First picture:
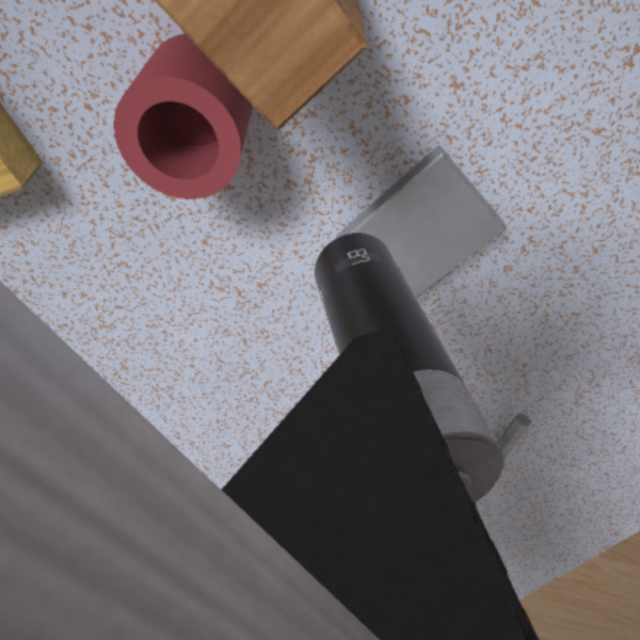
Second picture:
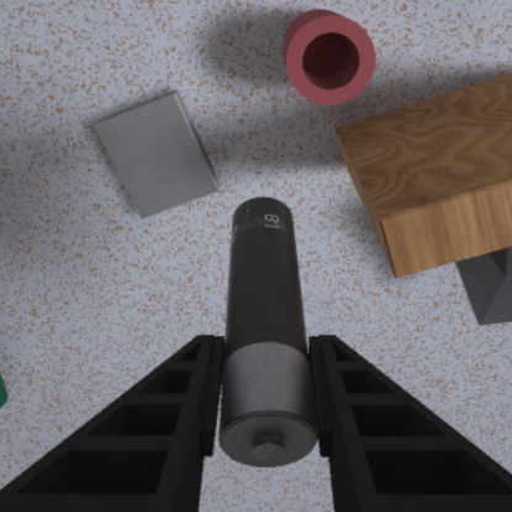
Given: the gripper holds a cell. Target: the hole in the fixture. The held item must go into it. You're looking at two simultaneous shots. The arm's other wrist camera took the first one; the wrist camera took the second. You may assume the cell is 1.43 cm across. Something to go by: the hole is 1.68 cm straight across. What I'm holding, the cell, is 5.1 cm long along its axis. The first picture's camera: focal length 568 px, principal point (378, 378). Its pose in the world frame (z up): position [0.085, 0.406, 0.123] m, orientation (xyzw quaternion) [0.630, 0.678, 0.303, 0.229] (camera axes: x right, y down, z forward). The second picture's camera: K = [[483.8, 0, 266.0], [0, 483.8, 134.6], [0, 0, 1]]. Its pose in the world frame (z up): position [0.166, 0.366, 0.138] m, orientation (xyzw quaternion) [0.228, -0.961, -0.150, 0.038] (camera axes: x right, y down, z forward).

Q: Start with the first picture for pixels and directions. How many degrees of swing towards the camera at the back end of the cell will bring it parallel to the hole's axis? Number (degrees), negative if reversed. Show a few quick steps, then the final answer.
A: Leading end at (353, 269)
10 mm back along its center line: (366, 298)
If it were straight, that would be at (356, 303)
The difference has a component of 6.5 px nearer to the camera
At about 5.03 px/mm, that's 6.5 / 5.03 = 1.3 mm
Its back end leans asin(1.3 / 10) = 7° that way, so its leading end points further from the camera
Final answer: -7
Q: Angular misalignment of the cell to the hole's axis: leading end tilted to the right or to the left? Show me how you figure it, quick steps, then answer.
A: Leading end at (353, 269)
10 mm back along its center line: (366, 298)
If it were straight, that would be at (356, 303)
The difference has a component of 8.2 px to the right
At about 5.93 px/mm, that's 8.2 / 5.93 = 1.4 mm
Its back end leans asin(1.4 / 10) = 8° that way, so its leading end points to the left
Final answer: Left
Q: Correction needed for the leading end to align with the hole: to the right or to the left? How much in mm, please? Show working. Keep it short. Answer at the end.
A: Leading end at (353, 269), hole at (178, 142)
Gap along the axis ≈ 39.7 mm
Pushed straight in, it lands at (346, 171)
Its miss has a component of 170.8 px to the right
Scale that way ≈ 4.68 px/mm
Offset = 170.8 / 4.68 = 36.5 mm
Final answer: 36.5 mm left
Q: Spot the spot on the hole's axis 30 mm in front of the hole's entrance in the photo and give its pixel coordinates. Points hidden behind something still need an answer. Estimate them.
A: (148, 210)
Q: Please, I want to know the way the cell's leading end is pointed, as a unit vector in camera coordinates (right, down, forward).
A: [-0.24, -0.62, 0.75]
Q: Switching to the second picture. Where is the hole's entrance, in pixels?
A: (330, 61)
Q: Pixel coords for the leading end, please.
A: (262, 220)
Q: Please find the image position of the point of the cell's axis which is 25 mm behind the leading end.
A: (264, 304)
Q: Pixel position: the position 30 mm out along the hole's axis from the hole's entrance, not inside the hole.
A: (347, 82)
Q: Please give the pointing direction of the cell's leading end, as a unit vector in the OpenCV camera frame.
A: [-0.02, -0.48, 0.88]
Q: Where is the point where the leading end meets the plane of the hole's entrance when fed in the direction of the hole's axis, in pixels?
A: (263, 160)
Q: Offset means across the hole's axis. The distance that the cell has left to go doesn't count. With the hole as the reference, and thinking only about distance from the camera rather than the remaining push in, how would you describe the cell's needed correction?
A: Closer to the camera
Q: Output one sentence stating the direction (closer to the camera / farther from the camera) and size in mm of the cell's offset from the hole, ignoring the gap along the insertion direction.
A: The cell is 25.0 mm farther from the camera.
